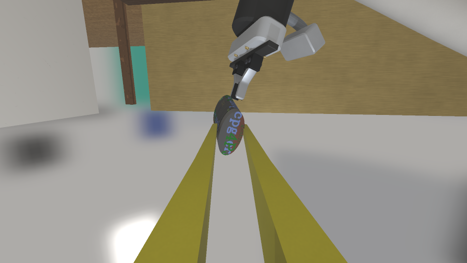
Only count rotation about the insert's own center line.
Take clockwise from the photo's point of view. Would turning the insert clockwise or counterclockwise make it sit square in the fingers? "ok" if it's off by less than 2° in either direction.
Counterclockwise
